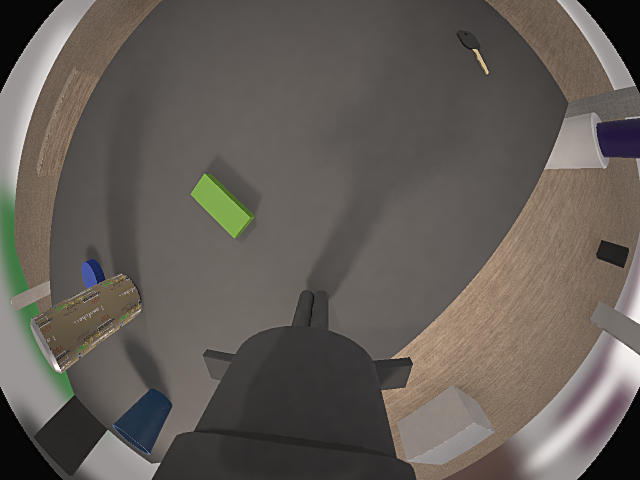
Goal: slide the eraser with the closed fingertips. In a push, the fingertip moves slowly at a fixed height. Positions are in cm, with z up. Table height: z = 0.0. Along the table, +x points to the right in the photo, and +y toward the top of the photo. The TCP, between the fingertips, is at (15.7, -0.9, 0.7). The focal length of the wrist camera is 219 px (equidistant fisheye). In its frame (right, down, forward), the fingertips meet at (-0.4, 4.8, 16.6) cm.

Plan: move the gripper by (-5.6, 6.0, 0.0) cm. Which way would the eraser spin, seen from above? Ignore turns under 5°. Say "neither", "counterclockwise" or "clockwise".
neither

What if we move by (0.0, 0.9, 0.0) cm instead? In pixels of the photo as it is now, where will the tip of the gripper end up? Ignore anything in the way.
(314, 291)
